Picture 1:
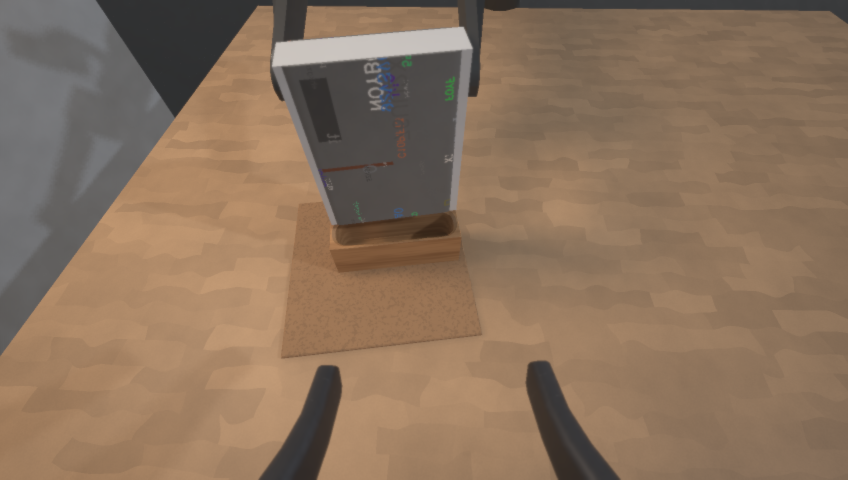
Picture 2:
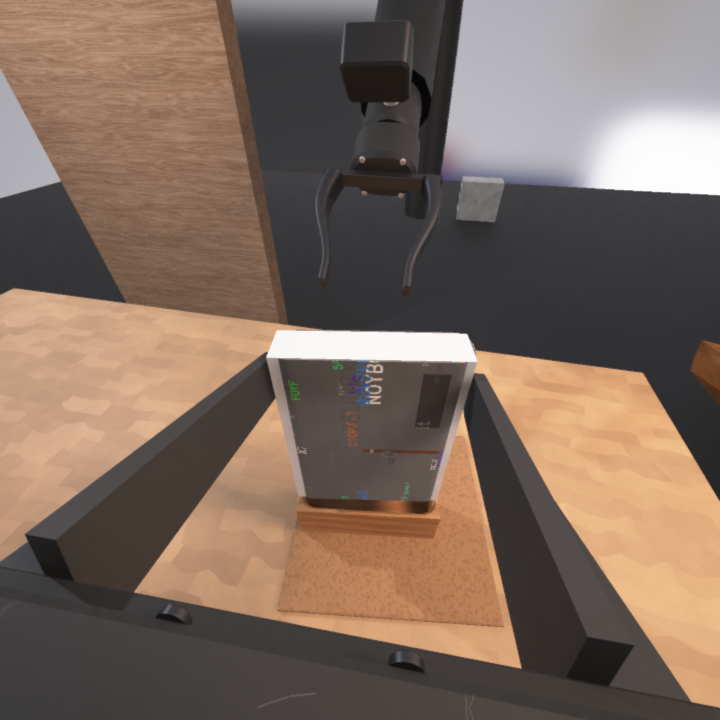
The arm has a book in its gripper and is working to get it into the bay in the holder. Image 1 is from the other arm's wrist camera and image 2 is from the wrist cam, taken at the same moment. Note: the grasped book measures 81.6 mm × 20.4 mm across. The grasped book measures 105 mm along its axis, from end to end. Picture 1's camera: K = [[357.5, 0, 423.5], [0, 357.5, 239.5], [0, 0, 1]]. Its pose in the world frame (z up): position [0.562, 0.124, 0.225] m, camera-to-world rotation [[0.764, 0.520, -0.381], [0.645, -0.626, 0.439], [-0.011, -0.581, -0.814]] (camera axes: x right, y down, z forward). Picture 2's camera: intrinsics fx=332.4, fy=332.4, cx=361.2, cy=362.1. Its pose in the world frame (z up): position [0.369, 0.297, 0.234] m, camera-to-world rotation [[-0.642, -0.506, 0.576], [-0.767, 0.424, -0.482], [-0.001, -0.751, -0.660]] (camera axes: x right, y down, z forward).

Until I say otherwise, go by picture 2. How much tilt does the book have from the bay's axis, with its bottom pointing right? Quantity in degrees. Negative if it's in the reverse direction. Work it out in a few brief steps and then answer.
Bottom at [368, 483]
50 mm back along its center line: [369, 431]
If it were straight, that would be at [369, 433]
The difference has a component of 0.3 px right
At about 1.97 px/mm, that's 0.3 / 1.97 = 0.2 mm
Its back end leans asin(0.2 / 50) = 0° that way
Answer: 0

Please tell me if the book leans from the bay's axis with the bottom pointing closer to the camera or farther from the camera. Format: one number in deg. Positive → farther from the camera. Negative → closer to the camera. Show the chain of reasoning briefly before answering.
If it were straight, the book would be seen about 29° from end-on
It's seen about 30° from end-on
Its back end leans 30 - 29 = 1° farther from the camera, so its bottom points closer to the camera
Answer: -1

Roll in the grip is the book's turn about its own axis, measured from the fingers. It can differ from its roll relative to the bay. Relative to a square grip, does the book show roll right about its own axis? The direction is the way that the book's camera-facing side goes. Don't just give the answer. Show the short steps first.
Across its bottom, its midline runs from [301, 482] to [436, 485]
Square in the fingers, that would run from [303, 474] to [436, 493]
So it's rolled about 7° right
Answer: yes

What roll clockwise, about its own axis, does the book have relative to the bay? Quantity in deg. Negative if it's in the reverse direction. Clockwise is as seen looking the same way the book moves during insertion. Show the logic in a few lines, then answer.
Across its bottom, its midline runs from [301, 482] to [436, 485]
Matched to the bay, that would run from [301, 480] to [436, 487]
So it's rolled about 2° counterclockwise
Answer: -2

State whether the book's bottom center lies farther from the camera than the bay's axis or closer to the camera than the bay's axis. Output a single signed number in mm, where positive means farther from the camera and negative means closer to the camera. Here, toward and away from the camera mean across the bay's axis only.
-3.1
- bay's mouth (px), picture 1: [394, 226]
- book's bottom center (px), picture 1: [392, 206]
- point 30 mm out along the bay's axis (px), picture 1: [391, 197]
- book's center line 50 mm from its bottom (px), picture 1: [384, 147]
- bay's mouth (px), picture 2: [368, 493]
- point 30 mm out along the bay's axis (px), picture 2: [369, 468]
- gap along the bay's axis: 17.8 mm
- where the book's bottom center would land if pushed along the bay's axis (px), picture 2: [368, 498]
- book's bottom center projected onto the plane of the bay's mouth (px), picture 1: [394, 223]

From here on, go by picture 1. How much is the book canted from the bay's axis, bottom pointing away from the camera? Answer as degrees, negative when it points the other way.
1
